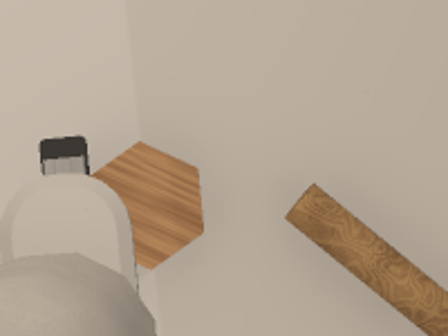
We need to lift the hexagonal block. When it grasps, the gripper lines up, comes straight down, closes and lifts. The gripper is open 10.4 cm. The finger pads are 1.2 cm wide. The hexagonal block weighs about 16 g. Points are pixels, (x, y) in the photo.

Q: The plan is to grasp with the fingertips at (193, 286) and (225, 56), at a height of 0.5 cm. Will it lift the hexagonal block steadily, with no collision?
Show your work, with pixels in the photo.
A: Way in: clear.
The fingers overlap it by 0.8 cm from their tips.
They only catch its edge, so the first finger pushes it aside.
Answer: No.
